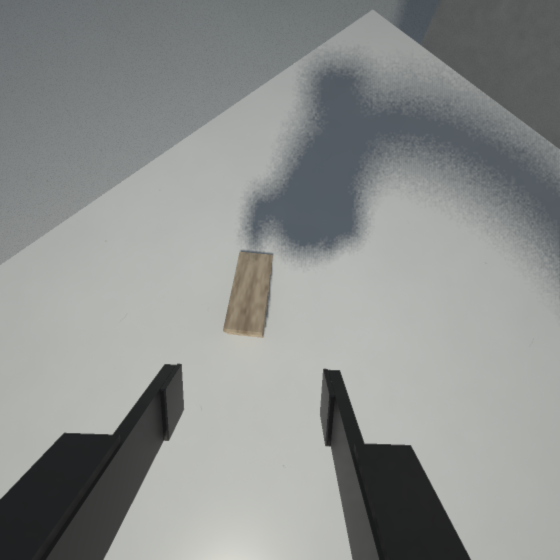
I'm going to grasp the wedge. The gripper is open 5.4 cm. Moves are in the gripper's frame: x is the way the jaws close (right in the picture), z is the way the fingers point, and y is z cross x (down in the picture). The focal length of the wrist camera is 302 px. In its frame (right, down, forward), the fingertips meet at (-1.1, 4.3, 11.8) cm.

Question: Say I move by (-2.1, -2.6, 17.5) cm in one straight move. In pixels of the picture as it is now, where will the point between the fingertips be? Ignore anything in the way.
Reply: (248, 251)

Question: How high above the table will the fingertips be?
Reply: -1.5 cm

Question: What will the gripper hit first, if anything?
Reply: The table

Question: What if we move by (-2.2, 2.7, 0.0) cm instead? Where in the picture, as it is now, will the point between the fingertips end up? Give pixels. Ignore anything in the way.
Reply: (198, 444)

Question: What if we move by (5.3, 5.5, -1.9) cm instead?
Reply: (388, 554)
